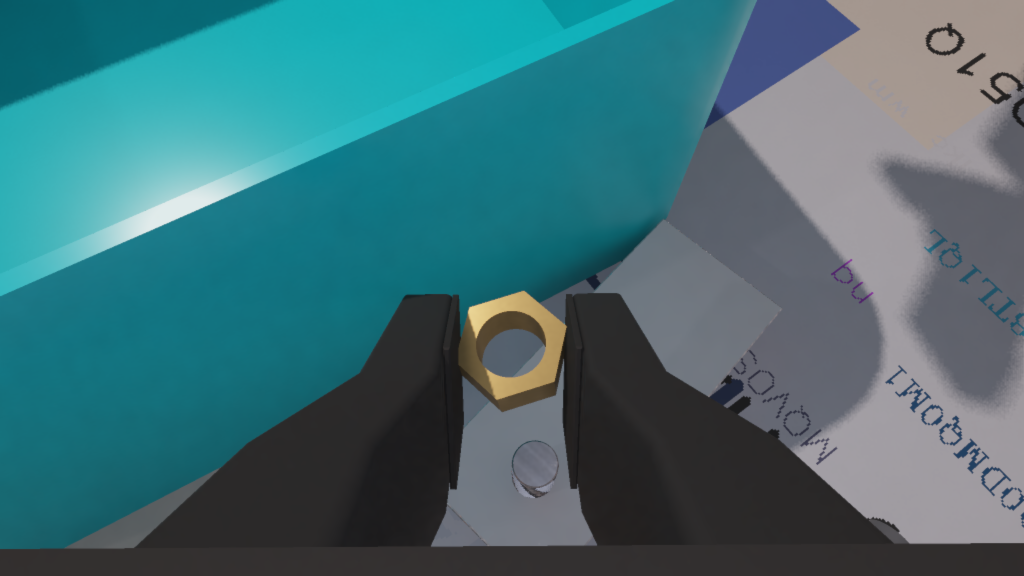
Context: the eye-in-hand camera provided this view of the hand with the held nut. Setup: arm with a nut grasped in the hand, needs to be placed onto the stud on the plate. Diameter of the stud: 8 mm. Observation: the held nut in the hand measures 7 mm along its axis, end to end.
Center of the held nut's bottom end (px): (515, 359)
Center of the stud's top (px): (535, 463)
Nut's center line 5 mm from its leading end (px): (512, 348)
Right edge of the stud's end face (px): (558, 463)
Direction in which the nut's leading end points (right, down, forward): [0.09, 0.40, 0.91]
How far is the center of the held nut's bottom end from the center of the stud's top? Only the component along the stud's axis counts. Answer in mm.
Unclear when looking along the axis: probably 19 to 31 mm. A look from the side would settle it.
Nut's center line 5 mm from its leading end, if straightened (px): (515, 348)
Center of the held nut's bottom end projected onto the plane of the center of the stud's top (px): (515, 405)
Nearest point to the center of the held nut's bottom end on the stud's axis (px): (540, 431)
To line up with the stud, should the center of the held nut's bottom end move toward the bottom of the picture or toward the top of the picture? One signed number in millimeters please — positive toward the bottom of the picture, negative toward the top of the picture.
10
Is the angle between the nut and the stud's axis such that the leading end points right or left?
Right
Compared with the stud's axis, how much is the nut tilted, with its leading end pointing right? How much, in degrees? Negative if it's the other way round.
5
